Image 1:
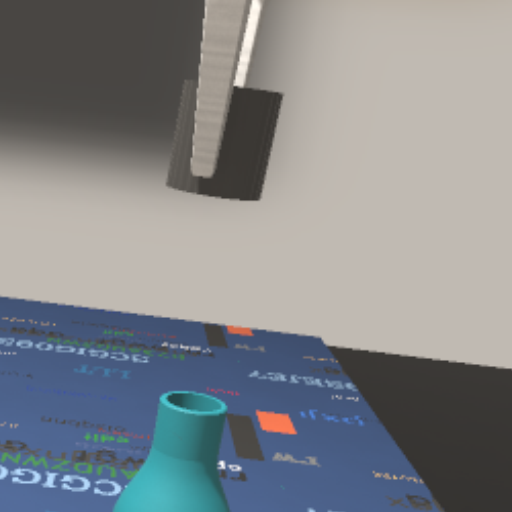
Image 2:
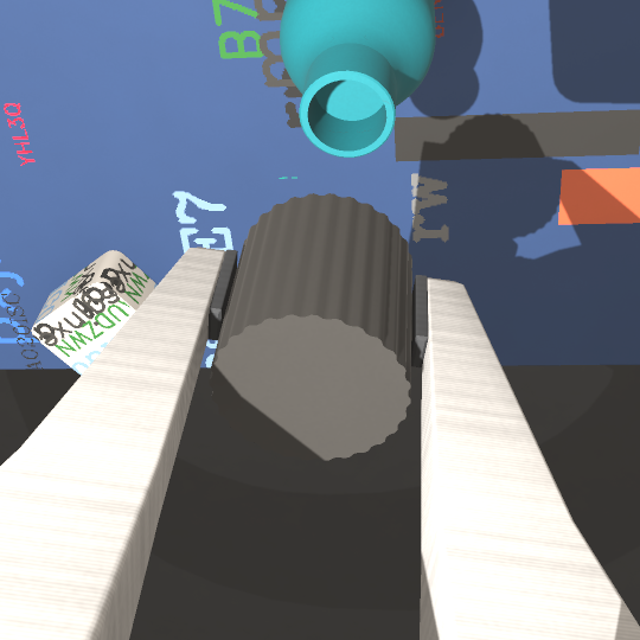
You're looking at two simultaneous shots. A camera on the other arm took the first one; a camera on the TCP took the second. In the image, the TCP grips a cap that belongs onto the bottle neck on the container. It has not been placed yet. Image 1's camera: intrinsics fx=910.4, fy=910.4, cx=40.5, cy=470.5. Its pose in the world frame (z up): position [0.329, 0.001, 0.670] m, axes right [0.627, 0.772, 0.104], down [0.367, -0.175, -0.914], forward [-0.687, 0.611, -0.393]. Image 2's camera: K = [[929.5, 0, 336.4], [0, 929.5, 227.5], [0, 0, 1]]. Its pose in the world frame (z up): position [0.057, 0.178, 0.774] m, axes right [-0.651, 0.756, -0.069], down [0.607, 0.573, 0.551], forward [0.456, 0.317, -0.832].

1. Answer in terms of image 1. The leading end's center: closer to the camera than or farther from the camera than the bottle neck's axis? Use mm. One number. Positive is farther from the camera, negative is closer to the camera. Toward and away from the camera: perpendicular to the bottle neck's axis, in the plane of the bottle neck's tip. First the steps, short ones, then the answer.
Image 1: leading end at (212, 192), bottle neck at (193, 401)
Image 2: leading end at (326, 265), bottle neck at (347, 116)
Let g be the gap along the axis, d the offset away from image 1's camera, and s the offset to the right in image 1
s ≈ -5.7 mm
In image 1 it looks 65.3 mm out along the axis: 0.95 g + 0.3 d = 65.3
In image 2 it looks -0.1 mm across the axis (right is positive): 1.0 d + 0.09 s = -0.1
Solving: g = 68.6 mm, d = 0.4 mm
Answer: 0.4
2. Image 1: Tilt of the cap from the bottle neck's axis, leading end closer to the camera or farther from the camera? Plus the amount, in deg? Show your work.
If it were straight, the cap would be seen about 85° from end-on
It's seen about 85° from end-on
Its back end leans 85 - 85 = 0°
Answer: 0°
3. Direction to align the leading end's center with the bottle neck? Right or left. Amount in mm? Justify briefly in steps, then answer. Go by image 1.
Leading end at (212, 192), bottle neck at (193, 401)
Gap along the axis ≈ 68.3 mm
Pushed straight on, it lands at (177, 398)
Its miss has a component of 17.0 px left
Scale that way ≈ 2.96 px/mm
Offset = 17.0 / 2.96 = 5.7 mm
Answer: right, 5.7 mm
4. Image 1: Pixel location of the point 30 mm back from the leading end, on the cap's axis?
(233, 88)
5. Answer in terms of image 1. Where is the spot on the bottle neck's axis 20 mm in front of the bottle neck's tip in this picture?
(204, 345)
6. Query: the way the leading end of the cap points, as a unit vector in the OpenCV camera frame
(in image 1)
[-0.13, 0.91, 0.40]
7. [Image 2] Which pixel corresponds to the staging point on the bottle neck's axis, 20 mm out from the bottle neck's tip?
(341, 157)
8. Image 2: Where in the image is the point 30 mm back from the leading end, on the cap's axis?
(310, 388)
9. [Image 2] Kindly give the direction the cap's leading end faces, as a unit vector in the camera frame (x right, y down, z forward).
[0.07, -0.57, 0.82]
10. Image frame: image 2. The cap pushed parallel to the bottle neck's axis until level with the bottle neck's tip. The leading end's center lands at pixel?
(349, 94)
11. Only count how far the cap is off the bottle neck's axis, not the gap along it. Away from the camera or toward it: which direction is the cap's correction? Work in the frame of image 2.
Away from the camera.
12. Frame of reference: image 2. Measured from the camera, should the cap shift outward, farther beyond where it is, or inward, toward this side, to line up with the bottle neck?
Outward
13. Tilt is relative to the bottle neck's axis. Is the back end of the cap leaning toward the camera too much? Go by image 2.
No
